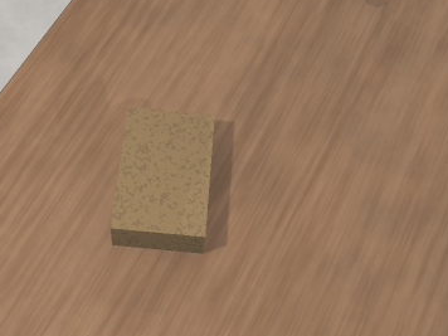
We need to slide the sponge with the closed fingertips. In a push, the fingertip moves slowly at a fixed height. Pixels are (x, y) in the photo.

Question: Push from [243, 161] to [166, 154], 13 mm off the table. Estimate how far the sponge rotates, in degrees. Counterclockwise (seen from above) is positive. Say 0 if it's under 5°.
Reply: 26
